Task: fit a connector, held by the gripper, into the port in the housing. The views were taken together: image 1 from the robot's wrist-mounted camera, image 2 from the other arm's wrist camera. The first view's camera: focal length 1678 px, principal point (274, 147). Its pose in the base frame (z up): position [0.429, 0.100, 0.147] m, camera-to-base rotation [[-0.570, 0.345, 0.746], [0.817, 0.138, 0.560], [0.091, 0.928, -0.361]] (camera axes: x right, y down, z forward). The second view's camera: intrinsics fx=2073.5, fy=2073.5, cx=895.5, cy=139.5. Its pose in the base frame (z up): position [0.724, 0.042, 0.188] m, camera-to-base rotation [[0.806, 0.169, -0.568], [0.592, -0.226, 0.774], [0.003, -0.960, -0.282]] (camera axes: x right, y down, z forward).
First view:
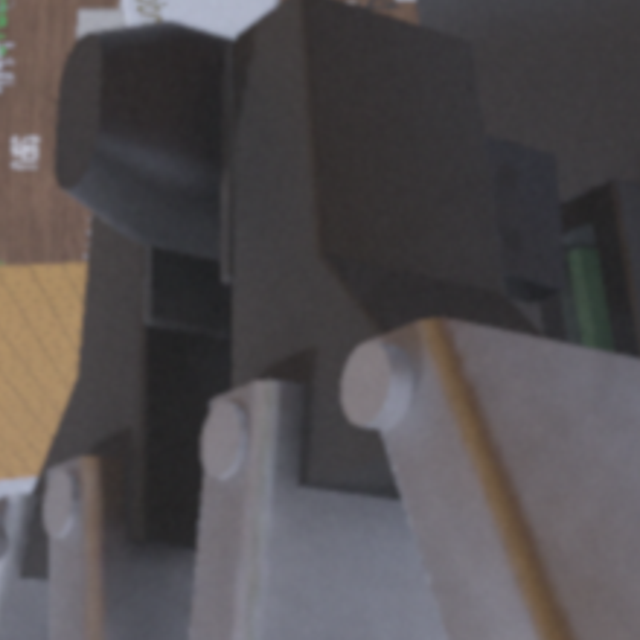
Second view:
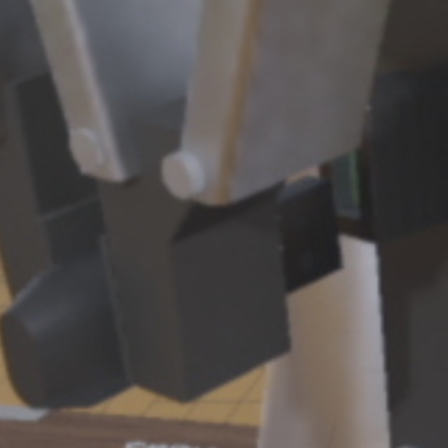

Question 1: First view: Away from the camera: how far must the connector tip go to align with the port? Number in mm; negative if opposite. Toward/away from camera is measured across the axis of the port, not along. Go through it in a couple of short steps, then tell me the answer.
The first view: tip at (544, 229), port at (583, 301)
The second view: tip at (326, 221), port at (343, 169)
Let g be the gap along the axis, d the offset away from the first view's camera, and s the offset downward in the first view
s ≈ -5.5 mm
In the first view it looks 3.7 mm out along the axis: 0.71 g + 0.71 d + 0.02 s = 3.7
In the second view it looks 3.8 mm out along the axis: 0.81 g - 0.43 d - 0.41 s = 3.8
Solving: g = 3.1 mm, d = 2.3 mm
Answer: -2.3
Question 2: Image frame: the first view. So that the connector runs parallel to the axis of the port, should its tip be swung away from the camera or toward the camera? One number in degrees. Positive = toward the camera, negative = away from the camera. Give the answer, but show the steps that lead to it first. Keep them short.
If it were straight, the connector would be seen about 46° from end-on
It's seen about 51° from end-on
Its tail end leans 51 - 46 = 5° away from the camera, so its tip points toward the camera
Answer: -5
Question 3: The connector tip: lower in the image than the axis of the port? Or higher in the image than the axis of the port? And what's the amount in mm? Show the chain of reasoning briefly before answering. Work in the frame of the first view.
Tip at (544, 229), port at (583, 301)
Gap along the axis ≈ 3.2 mm
Pushed straight in, it lands at (572, 233)
Its miss has a component of 65.8 px up in the image
Scale that way ≈ 12.04 px/mm
Offset = 65.8 / 12.04 = 5.5 mm
Answer: Higher, 5.5 mm
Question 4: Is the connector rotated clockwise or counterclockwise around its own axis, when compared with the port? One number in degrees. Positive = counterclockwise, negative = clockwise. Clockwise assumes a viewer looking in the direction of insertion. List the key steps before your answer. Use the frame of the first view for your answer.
Across its tip, its midline runs from (540, 162) to (549, 298)
Matched to the port, that would run from (539, 163) to (550, 298)
So it's rolled about 1° clockwise
Answer: -1
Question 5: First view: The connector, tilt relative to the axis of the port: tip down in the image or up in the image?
Down
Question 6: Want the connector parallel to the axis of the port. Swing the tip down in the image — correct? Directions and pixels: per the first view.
No
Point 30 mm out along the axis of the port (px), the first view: (287, 265)
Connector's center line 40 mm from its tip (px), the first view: (115, 120)
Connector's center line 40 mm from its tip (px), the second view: (45, 350)
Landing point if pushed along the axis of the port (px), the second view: (347, 214)
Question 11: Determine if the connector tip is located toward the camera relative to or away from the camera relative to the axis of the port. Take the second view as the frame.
Away
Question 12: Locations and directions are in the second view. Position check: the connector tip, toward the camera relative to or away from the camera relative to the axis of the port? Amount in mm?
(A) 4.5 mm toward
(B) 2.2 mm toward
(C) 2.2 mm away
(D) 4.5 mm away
C
